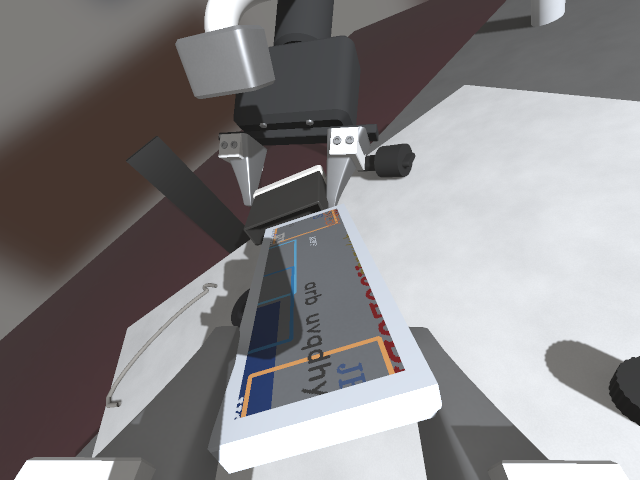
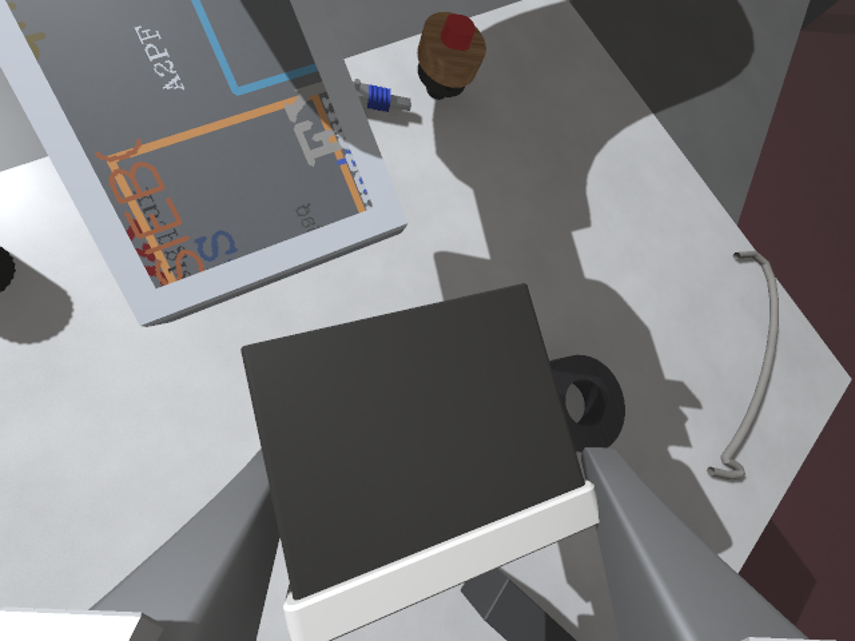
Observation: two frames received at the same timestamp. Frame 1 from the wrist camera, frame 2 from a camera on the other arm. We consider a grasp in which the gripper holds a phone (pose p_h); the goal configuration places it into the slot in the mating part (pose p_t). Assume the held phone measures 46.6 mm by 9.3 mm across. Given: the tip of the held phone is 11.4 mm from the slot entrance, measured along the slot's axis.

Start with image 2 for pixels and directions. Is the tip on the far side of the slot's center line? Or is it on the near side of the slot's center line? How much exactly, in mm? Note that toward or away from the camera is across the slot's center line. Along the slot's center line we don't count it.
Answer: 4.4 mm to the near side

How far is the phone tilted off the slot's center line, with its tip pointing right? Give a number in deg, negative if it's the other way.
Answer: +10

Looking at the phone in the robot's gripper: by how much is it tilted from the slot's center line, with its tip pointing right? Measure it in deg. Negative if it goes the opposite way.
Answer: +10

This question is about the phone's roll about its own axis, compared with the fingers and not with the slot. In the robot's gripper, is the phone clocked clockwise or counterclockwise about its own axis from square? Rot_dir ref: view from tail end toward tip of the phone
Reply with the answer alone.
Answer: Counterclockwise

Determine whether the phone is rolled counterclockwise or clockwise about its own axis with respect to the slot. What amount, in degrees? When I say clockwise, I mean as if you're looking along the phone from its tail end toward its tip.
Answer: 6° clockwise

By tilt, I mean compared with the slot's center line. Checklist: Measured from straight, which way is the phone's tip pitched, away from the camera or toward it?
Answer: The tip is pitched 13° away from the camera.
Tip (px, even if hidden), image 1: (307, 223)
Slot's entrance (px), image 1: (285, 225)
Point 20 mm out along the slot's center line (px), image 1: (281, 246)
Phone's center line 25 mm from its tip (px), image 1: (308, 241)
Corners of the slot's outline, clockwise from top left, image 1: (245, 230), (317, 203), (326, 220), (256, 244)
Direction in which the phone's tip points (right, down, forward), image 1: [-0.08, -0.42, 0.91]
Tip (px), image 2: (287, 275)
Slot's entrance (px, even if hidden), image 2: (392, 317)
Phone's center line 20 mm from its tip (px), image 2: (237, 166)
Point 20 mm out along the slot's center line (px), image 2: (368, 223)
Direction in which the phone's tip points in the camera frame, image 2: [0.37, 0.92, 0.16]
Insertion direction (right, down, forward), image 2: [0.25, 0.96, -0.09]
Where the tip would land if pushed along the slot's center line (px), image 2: (301, 336)
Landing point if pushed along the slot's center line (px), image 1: (307, 211)
